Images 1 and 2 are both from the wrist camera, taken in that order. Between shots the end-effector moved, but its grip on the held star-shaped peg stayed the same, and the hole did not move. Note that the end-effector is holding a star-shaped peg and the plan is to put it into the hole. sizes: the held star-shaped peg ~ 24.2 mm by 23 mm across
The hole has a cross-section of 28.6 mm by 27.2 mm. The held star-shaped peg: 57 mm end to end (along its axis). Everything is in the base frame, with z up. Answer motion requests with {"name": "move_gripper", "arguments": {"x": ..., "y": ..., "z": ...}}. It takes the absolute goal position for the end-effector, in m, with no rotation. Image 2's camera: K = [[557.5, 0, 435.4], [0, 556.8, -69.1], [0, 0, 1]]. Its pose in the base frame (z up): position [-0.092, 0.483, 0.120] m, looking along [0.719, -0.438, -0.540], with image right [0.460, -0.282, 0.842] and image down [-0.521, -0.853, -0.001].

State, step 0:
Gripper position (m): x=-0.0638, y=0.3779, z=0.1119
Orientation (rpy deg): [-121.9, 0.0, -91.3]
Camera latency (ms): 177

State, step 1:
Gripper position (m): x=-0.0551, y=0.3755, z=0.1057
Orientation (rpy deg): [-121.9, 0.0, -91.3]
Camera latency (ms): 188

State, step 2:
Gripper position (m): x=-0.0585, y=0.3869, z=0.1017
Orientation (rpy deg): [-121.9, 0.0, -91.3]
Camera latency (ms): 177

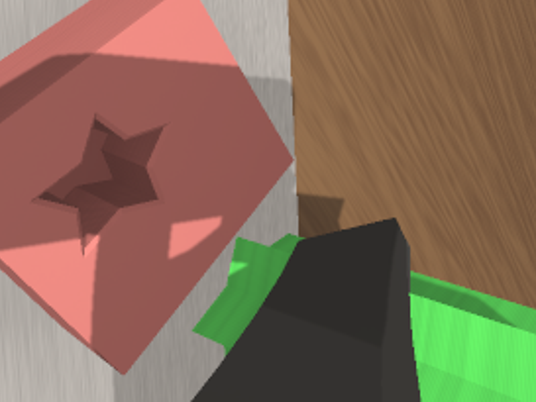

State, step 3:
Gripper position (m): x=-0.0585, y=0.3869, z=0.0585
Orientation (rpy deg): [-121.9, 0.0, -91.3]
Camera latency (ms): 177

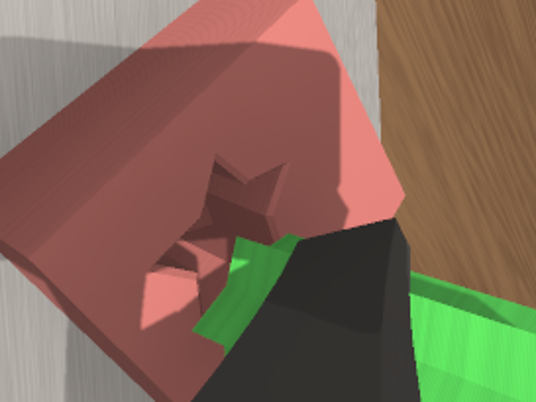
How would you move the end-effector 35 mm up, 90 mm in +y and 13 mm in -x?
{"name": "move_gripper", "arguments": {"x": -0.0715, "y": 0.4769, "z": 0.0935}}

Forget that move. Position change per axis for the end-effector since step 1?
x=-0.0034, y=0.0114, z=-0.0472
